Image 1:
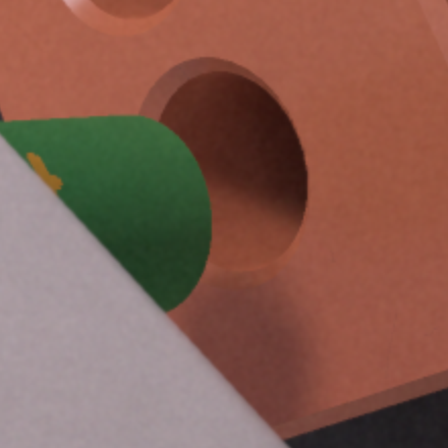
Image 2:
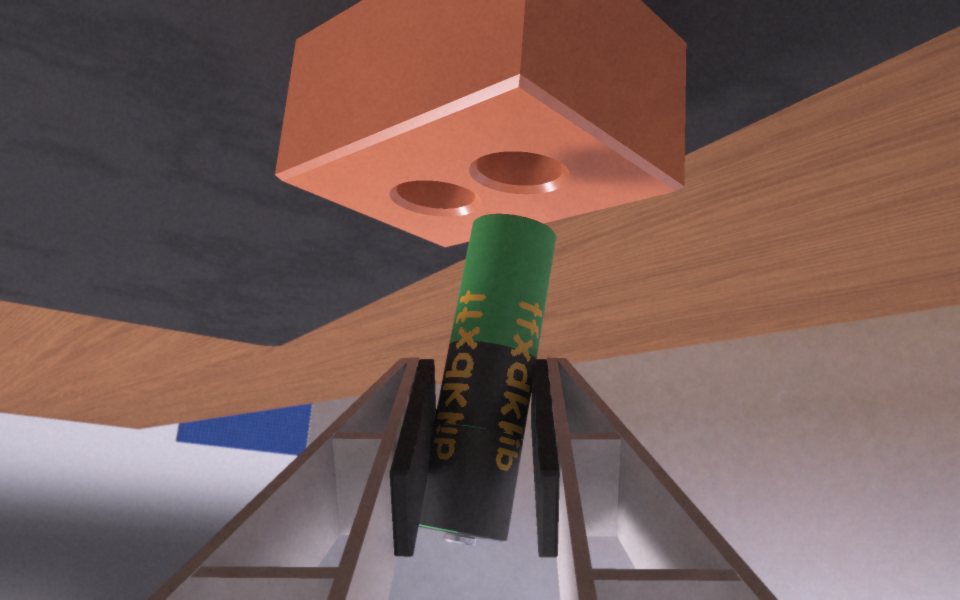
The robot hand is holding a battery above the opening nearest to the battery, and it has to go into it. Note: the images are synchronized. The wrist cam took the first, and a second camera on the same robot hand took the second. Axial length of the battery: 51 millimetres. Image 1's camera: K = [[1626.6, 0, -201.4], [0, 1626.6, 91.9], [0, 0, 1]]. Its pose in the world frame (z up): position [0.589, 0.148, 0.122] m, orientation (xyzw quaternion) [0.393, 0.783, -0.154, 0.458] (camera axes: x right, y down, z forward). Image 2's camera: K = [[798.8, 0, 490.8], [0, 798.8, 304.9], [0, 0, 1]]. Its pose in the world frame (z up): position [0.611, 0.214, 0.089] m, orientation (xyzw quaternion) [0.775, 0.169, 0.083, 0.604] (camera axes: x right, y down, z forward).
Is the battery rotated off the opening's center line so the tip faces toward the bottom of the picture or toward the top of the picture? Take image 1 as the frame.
down

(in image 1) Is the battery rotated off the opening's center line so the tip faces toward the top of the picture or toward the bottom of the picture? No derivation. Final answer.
down

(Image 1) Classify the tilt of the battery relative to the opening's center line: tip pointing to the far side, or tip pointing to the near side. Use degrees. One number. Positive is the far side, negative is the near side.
3

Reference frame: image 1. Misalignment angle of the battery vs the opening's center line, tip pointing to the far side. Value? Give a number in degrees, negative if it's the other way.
3

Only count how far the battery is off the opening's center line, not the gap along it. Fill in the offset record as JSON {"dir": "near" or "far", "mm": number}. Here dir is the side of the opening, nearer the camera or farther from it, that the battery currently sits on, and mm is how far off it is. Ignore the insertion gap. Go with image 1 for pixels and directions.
{"dir": "near", "mm": 3.2}
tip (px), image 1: (137, 215)
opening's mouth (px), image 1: (215, 173)
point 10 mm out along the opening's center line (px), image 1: (119, 193)
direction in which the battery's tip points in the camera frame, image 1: [0.82, -0.03, 0.57]
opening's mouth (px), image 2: (519, 174)
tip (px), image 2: (514, 229)
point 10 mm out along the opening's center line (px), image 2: (515, 227)
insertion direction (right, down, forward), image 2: [0.07, -0.96, 0.26]
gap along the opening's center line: 11.8 mm
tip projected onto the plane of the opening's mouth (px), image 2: (519, 165)
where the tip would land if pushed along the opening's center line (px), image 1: (252, 190)

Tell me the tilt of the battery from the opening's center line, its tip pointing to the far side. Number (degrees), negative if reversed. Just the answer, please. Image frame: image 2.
1
